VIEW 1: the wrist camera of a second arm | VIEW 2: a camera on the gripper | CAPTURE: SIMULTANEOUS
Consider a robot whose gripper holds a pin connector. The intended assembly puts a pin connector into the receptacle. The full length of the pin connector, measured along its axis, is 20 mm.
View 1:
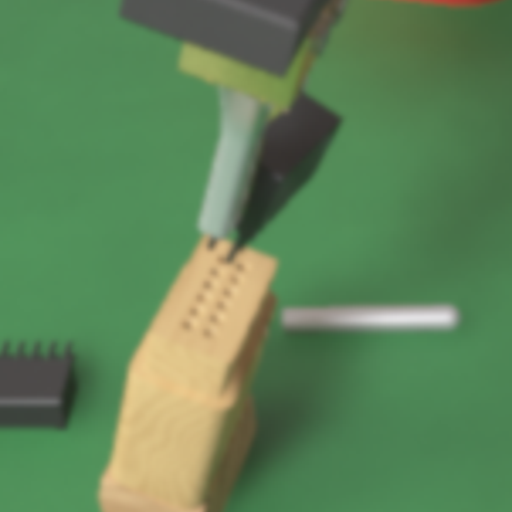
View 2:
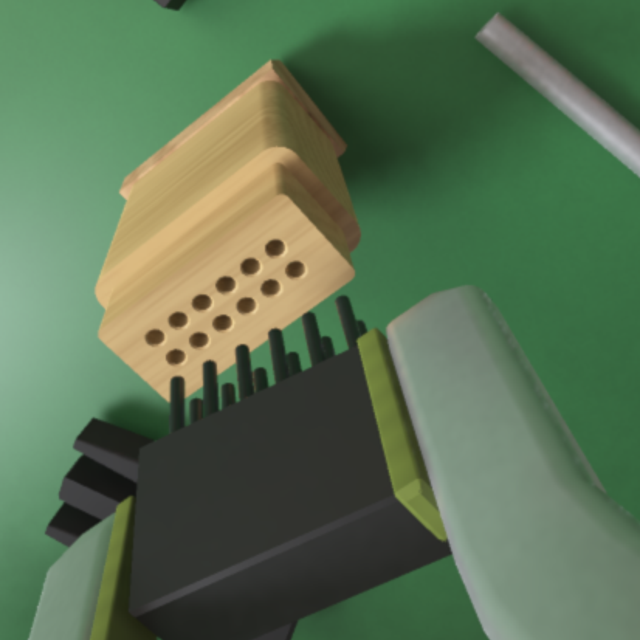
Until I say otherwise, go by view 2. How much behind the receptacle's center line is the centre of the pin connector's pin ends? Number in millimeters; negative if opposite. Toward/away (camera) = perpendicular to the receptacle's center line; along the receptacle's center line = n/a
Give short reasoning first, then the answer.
View 2: leading end at [267, 353], receptacle at [225, 304]
View 1: leading end at [246, 227], receptacle at [217, 295]
Let g be the gap along the axis, d the offset away from view 2's camera, and s the offset to the right in view 2
s ≈ 4.3 mm
In view 2 it looks 4.3 mm out along the axis: 0.57 g + 0.82 d - 0.04 s = 4.3
In view 1 it looks 11.6 mm out along the axis: 0.74 g - 0.5 d + 0.45 s = 11.6
Solving: g = 11.4 mm, d = -2.5 mm
Answer: -2.5

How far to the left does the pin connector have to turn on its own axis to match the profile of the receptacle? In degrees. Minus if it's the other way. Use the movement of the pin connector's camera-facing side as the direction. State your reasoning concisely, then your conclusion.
Across its leading end, its midline runs from [187, 392] to [350, 313]
Matched to the receptacle, that would run from [197, 401] to [341, 302]
So it's rolled about 11° to the right
Answer: 11

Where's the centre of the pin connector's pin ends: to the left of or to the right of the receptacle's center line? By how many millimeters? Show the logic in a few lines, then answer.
Leading end at [267, 353], receptacle at [225, 304]
Gap along the axis ≈ 11.3 mm
Pushed straight in, it lands at [264, 285]
Its miss has a component of 38.9 px to the right
Scale that way ≈ 9.07 px/mm
Offset = 38.9 / 9.07 = 4.3 mm
Answer: 4.3 mm right

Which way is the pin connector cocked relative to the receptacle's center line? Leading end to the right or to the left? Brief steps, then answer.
Leading end at [267, 353]
20 mm back along its center line: [299, 575]
If it were straight, that would be at [277, 552]
The difference has a component of 23.8 px to the right
At about 14.89 px/mm, that's 23.8 / 14.89 = 1.6 mm
Its rear end leans asin(1.6 / 20) = 5° that way, so its leading end points to the left
Answer: left

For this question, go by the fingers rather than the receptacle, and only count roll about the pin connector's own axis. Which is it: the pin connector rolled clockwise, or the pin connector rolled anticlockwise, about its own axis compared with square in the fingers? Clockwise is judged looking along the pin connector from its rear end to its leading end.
clockwise

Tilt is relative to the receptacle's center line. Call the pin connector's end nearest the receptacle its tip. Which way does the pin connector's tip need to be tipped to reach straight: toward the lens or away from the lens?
Away from the lens, by 7°.

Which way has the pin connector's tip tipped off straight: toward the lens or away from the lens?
Toward the lens, by 7°.
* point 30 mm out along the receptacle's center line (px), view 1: [258, 147]
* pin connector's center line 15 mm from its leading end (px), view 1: [279, 159]
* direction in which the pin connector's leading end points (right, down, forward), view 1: [-0.44, 0.75, 0.49]
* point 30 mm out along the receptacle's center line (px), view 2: [213, 561]
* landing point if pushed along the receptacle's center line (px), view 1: [231, 279]
